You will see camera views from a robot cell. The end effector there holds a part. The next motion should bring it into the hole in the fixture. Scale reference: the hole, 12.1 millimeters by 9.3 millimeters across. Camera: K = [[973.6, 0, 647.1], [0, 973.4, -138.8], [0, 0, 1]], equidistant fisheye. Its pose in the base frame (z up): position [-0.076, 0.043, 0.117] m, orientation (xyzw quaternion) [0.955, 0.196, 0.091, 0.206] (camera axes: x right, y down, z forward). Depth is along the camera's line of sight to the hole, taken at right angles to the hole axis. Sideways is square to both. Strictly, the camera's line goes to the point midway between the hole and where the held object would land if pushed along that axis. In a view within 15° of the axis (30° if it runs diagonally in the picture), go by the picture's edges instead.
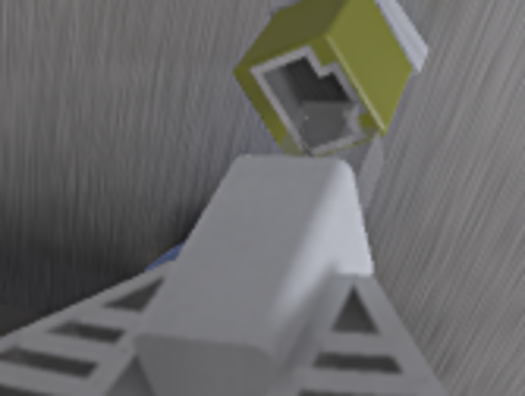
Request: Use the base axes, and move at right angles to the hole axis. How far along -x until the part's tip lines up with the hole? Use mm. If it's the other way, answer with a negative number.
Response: 5.7
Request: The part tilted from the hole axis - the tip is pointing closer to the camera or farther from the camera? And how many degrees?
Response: 0 deg
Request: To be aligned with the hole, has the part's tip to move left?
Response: Yes
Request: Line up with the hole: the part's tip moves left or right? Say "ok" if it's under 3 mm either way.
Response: Left
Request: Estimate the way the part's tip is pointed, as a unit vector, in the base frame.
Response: [0.12, -0.12, -0.99]
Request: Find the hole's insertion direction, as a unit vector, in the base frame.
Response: [0.13, -0.12, -0.98]
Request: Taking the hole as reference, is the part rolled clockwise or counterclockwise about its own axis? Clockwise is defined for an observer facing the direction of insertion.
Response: Clockwise
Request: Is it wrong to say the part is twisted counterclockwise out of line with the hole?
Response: Yes
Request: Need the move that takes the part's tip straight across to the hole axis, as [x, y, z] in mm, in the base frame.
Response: [-5.7, -0.8, -0.6]
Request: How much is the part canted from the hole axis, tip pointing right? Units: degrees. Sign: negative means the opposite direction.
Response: 0
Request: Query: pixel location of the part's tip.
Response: (338, 142)
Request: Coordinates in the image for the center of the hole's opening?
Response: (307, 103)
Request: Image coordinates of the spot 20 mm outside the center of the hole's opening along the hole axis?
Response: (257, 193)
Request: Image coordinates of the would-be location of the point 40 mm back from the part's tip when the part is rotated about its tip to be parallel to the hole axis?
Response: (232, 376)
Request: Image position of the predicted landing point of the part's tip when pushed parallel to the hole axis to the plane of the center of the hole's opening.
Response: (350, 116)
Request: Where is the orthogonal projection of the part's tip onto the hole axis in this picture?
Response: (293, 129)
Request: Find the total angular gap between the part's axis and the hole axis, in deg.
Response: 0 deg
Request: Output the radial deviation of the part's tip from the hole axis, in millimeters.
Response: 5.8 mm
